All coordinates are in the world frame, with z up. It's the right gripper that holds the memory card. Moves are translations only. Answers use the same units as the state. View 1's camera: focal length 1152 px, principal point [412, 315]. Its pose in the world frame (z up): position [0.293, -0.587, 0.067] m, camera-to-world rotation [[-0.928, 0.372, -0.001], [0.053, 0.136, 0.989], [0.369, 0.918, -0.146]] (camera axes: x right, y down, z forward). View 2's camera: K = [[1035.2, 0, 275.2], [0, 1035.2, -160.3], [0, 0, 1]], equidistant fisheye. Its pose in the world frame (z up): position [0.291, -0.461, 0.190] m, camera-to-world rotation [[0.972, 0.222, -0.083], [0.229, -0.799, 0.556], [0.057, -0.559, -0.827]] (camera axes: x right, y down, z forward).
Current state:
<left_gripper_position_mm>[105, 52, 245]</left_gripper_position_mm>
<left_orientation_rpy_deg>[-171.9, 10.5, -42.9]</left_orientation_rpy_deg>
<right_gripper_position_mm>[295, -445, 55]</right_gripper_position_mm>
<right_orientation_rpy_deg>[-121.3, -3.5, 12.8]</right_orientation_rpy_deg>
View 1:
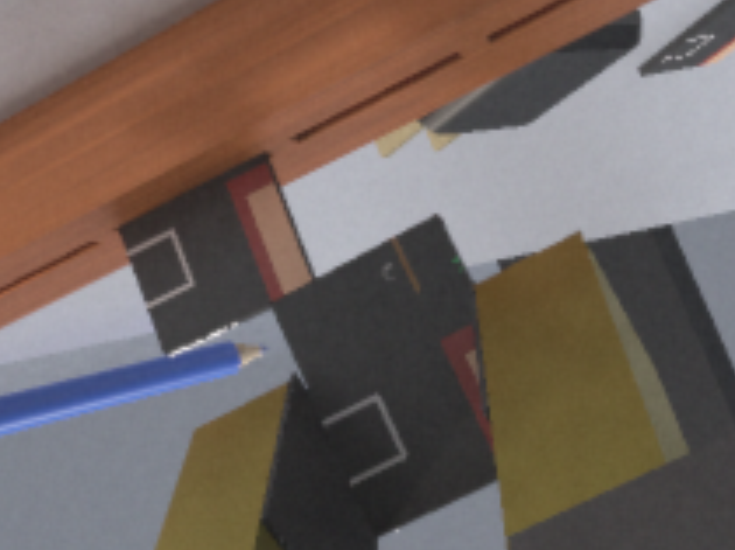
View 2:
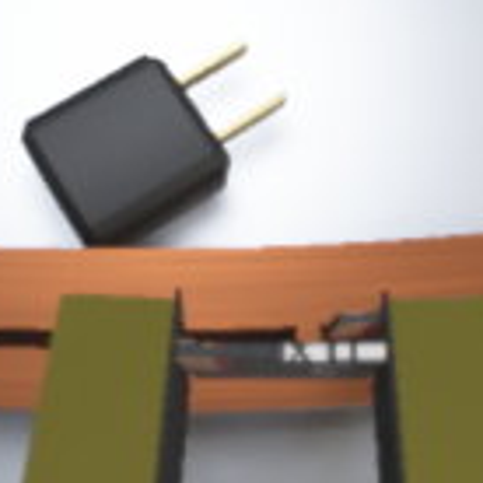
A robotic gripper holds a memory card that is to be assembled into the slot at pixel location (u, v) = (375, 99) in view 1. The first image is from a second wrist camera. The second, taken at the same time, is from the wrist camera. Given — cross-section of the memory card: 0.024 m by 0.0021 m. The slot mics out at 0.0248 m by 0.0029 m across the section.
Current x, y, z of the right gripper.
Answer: [295, -445, 55]

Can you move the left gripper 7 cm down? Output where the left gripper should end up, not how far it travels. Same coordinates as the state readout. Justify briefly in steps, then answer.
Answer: Now at [105, 52, 245]
Move by [0, 0, -70]
x: 105 + 0 = 105
y: 52 + 0 = 52
z: 245 - 70 = 175
So: [105, 52, 175]
